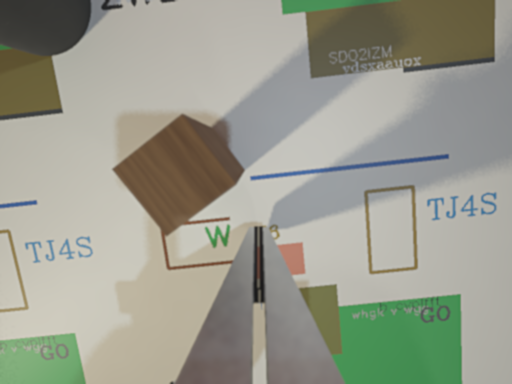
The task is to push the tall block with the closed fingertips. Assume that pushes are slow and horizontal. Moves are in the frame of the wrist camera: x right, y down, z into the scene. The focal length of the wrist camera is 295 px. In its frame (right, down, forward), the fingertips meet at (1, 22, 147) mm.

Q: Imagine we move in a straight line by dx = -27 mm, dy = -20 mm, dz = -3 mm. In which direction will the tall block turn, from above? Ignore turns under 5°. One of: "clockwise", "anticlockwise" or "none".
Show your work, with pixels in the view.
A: The push goes from (258, 235) to (203, 195).
In the view, it goes mostly left.
The center of mass is at (195, 169). Projected to the push's height, it's at (205, 166).
The push's line passes below the center of mass.
Pushing left, below the center of mass, turns it clockwise.
Answer: clockwise
